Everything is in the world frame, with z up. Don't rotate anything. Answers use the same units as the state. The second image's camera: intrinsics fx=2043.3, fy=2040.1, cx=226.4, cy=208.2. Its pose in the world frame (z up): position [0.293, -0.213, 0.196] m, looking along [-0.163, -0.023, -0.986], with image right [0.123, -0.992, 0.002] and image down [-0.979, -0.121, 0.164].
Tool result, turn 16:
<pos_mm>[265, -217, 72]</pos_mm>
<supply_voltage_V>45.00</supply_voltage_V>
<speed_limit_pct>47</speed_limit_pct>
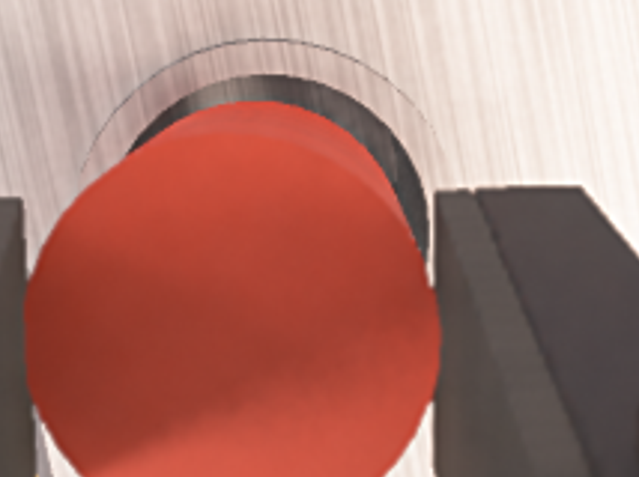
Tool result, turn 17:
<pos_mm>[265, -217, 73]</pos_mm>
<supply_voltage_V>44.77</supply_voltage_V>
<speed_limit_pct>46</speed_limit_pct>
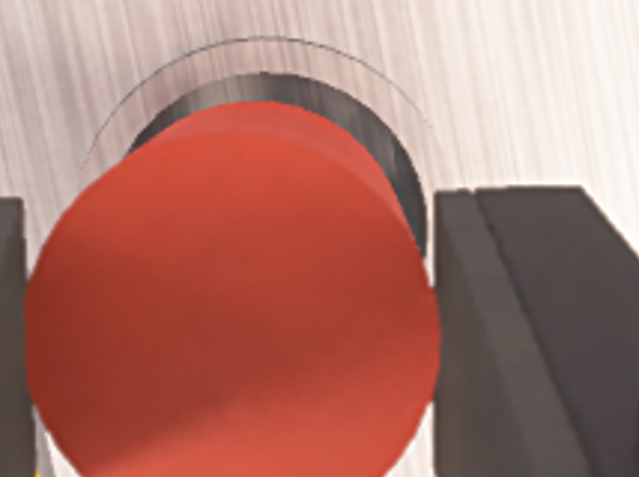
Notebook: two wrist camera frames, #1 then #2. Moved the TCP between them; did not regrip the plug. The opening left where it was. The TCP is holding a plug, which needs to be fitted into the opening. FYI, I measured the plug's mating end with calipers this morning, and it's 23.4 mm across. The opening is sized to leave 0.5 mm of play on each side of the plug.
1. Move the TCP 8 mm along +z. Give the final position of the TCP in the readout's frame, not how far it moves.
[265, -217, 81]
